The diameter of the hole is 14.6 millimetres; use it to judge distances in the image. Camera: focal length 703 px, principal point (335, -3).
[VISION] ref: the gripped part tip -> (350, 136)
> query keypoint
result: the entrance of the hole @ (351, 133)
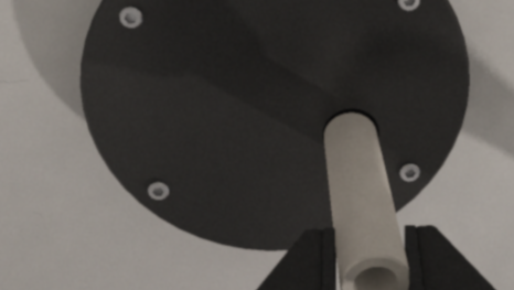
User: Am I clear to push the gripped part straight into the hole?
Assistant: Yes. It's lined up and straight, so guide it straight in.
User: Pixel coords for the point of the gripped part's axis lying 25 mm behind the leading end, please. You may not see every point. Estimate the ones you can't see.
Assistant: (360, 197)
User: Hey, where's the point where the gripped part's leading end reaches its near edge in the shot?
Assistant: (346, 113)
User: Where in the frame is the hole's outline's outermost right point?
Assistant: (379, 129)
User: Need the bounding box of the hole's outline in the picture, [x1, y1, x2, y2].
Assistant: [322, 108, 379, 157]
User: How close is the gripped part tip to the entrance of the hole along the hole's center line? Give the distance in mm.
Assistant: 1.5 mm
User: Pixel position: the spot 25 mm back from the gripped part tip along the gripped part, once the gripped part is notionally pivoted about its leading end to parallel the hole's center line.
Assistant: (359, 197)
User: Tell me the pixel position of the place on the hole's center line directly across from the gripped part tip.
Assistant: (351, 136)
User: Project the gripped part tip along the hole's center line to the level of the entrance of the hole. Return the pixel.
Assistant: (349, 133)
